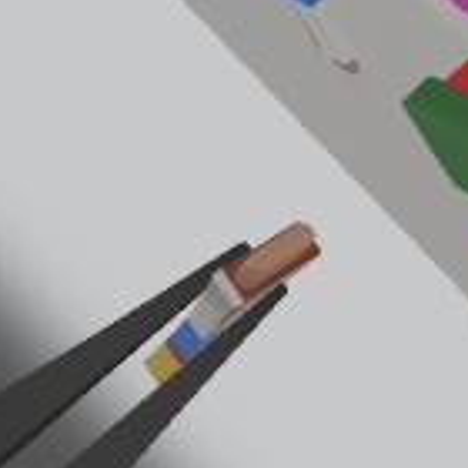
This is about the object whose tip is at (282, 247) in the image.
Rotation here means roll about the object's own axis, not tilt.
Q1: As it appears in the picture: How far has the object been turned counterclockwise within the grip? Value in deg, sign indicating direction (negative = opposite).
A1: -8

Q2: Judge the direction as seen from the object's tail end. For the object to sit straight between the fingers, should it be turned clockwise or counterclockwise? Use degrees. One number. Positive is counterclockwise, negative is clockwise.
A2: -8
